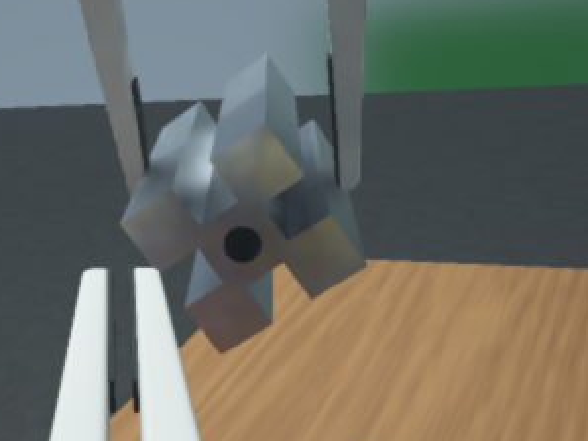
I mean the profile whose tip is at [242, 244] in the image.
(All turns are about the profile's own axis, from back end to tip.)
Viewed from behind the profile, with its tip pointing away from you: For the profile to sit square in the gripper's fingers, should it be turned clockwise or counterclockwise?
counterclockwise
